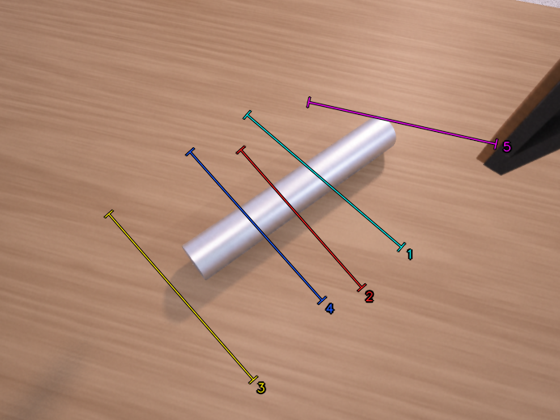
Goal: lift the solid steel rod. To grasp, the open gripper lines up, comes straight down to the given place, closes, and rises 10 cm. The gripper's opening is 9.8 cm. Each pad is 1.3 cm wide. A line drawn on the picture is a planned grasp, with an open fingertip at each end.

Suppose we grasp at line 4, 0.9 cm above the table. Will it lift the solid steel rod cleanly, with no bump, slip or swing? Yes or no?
Yes
